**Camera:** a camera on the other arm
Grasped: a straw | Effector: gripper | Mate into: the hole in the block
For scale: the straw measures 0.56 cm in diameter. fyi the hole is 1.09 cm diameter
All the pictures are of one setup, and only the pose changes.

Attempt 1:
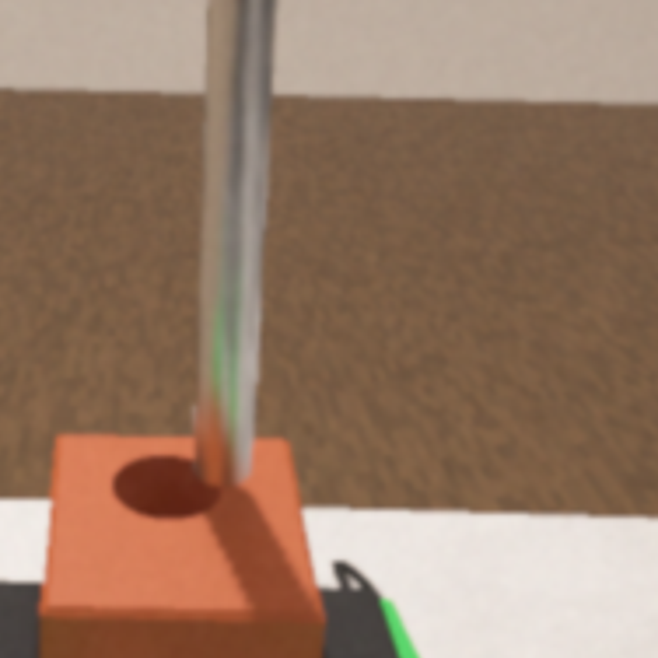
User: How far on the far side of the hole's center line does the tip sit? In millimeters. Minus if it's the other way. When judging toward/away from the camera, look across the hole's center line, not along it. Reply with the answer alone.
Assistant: -0.2
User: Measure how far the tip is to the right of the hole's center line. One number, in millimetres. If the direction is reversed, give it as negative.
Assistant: 5.3
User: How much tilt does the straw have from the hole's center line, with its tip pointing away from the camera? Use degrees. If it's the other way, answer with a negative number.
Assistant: 1

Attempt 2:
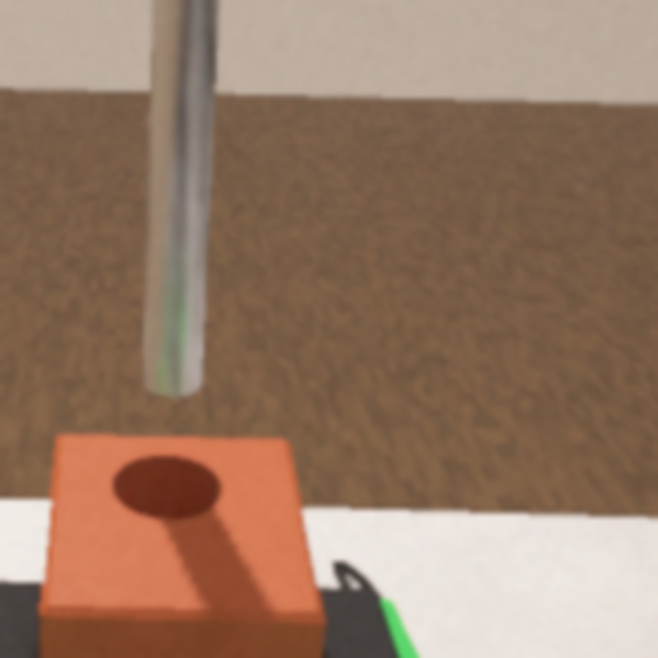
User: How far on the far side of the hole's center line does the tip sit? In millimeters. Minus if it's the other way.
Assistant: 1.7
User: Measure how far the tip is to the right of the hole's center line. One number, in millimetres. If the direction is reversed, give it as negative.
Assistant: 0.0
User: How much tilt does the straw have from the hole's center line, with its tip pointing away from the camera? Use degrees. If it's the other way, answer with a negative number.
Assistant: -1

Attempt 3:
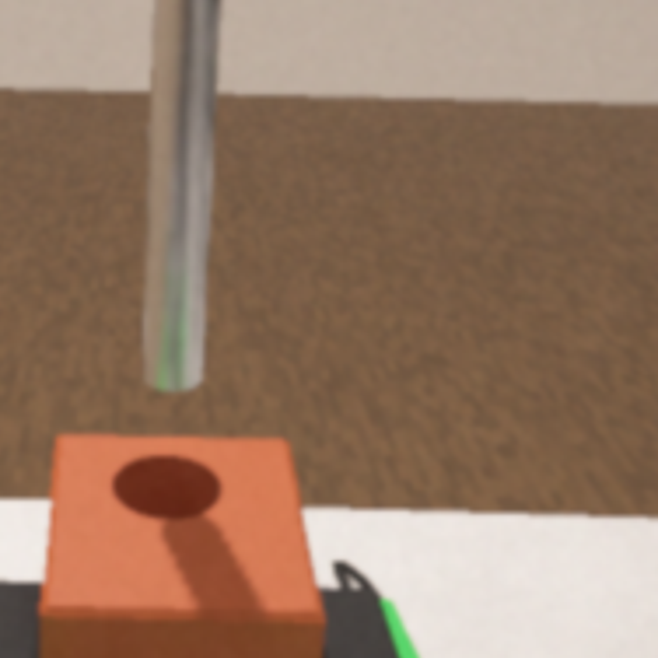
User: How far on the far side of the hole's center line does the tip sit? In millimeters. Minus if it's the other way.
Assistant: 0.0
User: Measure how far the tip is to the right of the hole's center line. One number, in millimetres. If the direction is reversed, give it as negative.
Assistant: 0.0
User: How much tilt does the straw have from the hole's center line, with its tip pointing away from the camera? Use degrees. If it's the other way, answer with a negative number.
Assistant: 0
